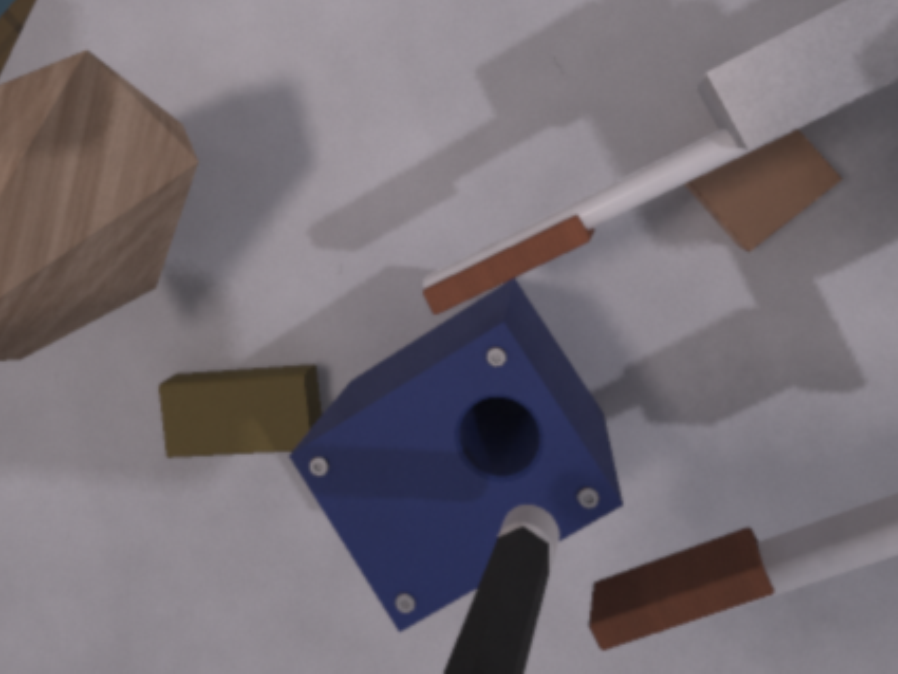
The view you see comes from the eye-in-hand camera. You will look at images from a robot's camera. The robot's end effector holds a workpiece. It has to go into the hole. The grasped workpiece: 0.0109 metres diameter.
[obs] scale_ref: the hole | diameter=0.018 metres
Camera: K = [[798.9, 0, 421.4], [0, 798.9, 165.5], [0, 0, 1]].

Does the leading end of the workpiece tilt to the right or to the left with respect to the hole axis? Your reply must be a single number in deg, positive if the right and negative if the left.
+7.9

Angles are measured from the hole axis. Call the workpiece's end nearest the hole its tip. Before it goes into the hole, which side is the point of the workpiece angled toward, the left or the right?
It's angled toward the right.

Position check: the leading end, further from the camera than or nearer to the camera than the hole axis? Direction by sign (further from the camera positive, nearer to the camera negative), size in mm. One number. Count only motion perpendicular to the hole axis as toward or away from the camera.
+9

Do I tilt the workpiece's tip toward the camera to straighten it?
No.

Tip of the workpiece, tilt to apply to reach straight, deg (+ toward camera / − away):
-2.0°
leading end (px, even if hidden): (531, 530)
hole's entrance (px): (499, 438)
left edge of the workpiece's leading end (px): (509, 524)
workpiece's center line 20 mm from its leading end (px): (513, 587)
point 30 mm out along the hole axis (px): (489, 497)
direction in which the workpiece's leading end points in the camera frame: [0.29, -0.05, 0.96]
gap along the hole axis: 22 mm
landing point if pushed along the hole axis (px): (533, 482)
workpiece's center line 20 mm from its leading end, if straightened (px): (529, 586)
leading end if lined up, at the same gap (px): (492, 479)
